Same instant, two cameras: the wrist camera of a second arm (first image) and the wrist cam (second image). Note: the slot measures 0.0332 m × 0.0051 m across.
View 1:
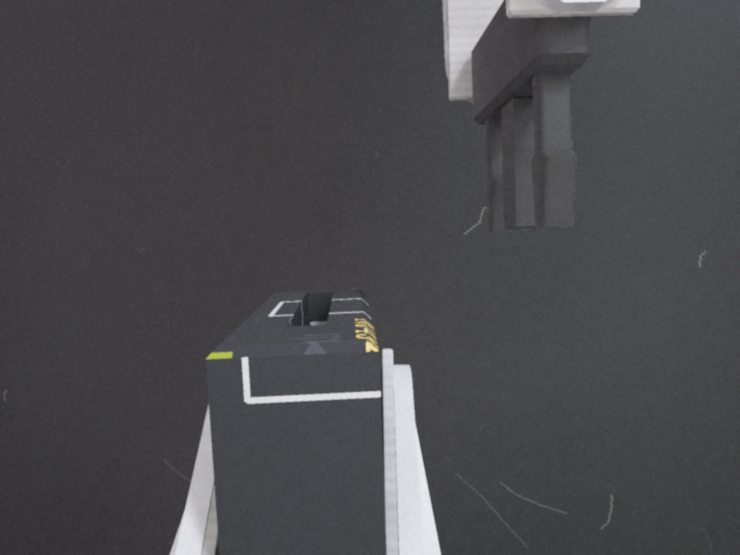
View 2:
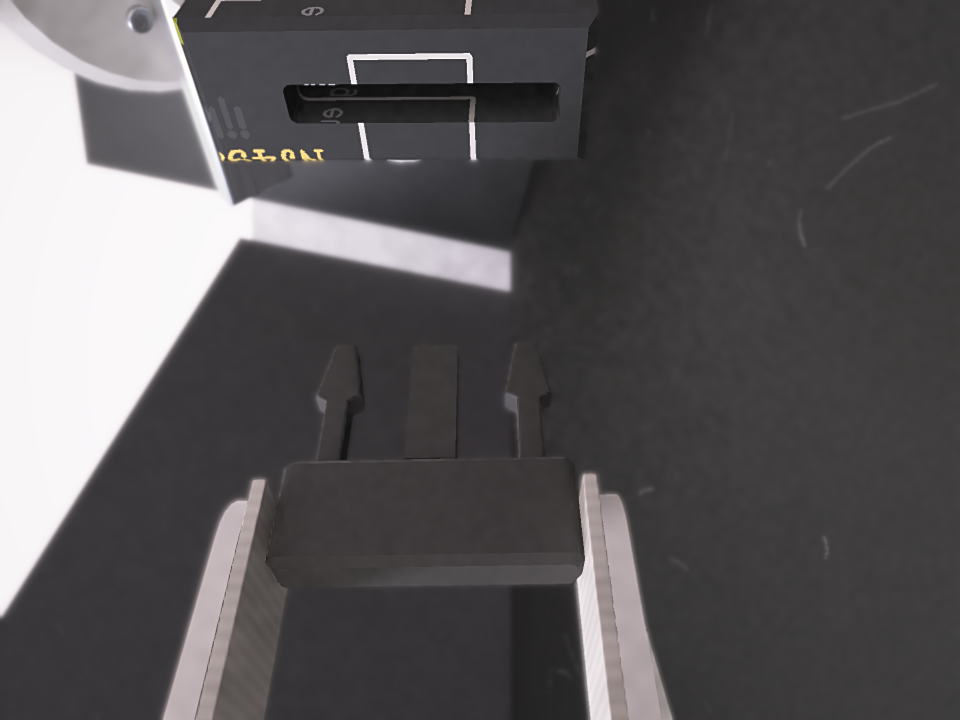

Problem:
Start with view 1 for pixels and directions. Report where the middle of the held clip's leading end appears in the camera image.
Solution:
[523, 229]
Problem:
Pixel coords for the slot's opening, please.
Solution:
[314, 305]
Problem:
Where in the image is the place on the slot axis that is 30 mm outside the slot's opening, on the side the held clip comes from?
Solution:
[305, 110]
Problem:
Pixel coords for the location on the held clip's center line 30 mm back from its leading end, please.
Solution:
[519, 34]
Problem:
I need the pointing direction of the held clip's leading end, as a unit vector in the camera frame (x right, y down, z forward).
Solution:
[0.04, 1.00, 0.06]
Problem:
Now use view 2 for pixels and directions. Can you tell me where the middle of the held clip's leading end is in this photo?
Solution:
[436, 352]
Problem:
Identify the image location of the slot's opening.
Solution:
[422, 103]
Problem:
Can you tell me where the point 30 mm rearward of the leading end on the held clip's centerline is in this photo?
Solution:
[427, 542]
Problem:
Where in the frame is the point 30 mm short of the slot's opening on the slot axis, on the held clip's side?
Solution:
[394, 271]
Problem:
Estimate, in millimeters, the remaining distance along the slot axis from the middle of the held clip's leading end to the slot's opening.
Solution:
11 mm
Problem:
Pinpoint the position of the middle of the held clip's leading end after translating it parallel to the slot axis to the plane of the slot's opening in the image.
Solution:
[441, 301]
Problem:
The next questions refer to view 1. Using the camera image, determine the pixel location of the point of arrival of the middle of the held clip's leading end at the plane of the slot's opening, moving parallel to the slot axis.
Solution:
[524, 296]
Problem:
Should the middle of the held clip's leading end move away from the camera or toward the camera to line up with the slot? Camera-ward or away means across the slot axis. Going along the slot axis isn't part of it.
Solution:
Toward
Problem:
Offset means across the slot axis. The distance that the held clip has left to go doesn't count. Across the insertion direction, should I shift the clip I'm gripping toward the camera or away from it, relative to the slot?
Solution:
I should shift it toward the camera.
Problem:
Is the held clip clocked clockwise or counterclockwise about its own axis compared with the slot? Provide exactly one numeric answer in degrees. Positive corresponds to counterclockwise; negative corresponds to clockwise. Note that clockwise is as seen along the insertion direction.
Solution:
0
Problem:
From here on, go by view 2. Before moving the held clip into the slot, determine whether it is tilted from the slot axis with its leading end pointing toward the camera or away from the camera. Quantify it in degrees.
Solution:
0 degrees
